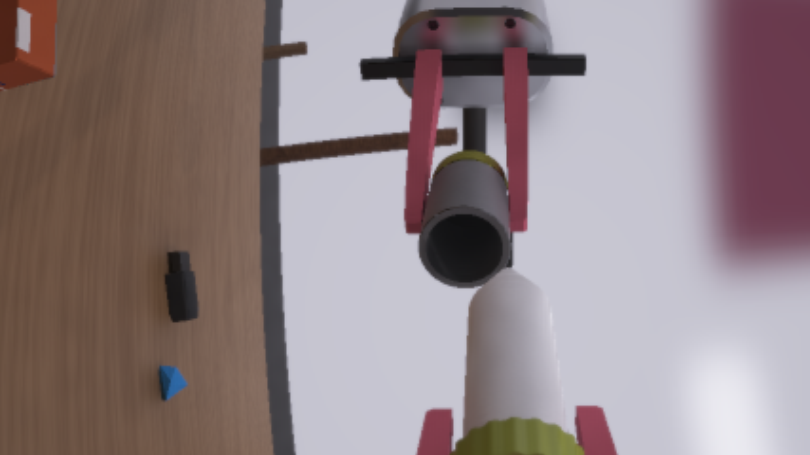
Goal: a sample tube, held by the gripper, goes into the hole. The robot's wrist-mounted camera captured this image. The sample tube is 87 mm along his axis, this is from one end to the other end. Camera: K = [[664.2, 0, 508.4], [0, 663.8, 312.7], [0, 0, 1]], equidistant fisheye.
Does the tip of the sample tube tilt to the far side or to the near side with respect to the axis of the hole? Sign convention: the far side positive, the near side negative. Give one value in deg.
0
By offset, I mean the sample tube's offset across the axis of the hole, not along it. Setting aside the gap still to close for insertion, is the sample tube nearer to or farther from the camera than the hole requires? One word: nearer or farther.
farther
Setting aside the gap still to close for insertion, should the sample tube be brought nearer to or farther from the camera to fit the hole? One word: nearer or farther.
nearer
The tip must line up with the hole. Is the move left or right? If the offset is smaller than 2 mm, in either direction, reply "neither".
left
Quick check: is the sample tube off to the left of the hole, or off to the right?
It's off to the right.
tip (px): (507,275)
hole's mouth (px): (464,249)
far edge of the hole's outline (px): (464,282)
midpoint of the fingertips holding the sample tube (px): (514,415)
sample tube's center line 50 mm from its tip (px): (512,382)
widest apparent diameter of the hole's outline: 77 px
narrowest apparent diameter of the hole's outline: 68 px
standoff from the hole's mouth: 4.7 mm
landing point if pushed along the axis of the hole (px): (507,268)
